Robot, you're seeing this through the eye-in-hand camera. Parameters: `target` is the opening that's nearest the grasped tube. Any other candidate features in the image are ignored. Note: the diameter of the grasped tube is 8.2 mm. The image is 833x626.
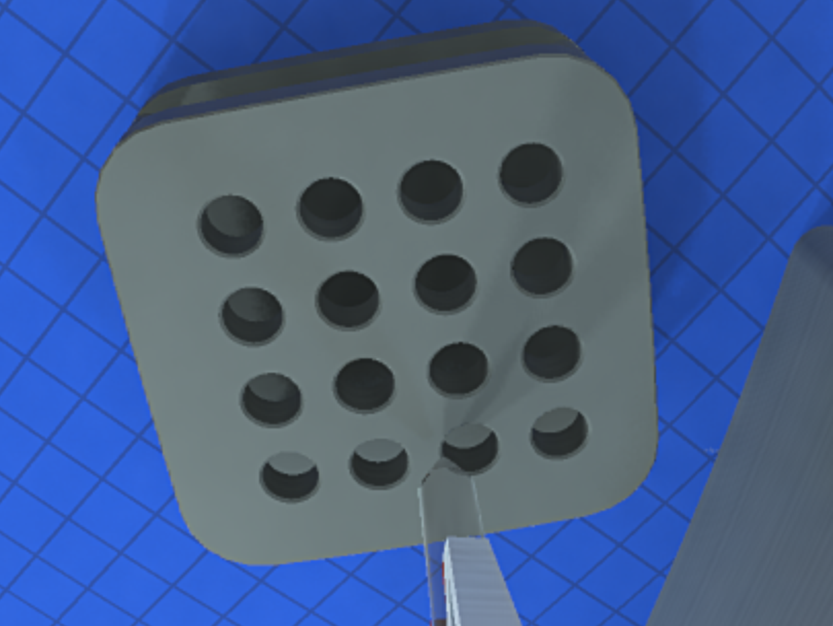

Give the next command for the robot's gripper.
Shift the grasped tube 4.5 mm right. Then slide it straight in.

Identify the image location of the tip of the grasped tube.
(443, 463)

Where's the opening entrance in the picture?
(470, 449)

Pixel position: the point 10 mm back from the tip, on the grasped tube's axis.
(448, 501)

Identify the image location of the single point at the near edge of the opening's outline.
(466, 425)

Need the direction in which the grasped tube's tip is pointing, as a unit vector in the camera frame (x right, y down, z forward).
[0.03, -0.33, 0.94]

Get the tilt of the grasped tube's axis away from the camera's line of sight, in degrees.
33

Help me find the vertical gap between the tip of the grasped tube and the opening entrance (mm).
2.7

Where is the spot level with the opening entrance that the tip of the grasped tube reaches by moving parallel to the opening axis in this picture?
(441, 453)
